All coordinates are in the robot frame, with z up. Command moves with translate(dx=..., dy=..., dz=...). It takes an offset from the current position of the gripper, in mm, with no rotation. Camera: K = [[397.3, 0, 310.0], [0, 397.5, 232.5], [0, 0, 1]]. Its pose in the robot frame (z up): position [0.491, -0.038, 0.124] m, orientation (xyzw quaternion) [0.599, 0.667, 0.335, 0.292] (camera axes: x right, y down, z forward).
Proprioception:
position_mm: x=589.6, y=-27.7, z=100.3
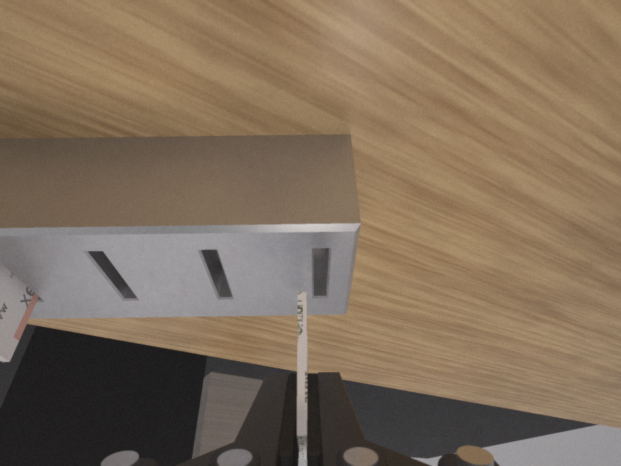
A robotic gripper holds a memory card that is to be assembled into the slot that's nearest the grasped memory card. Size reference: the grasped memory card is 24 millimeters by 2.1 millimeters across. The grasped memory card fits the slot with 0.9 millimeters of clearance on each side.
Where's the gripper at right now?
x=589.6, y=-27.7, z=100.3

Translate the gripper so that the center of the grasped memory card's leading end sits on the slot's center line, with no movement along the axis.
translate(dx=-1.5, dy=4.9, dz=0.0)
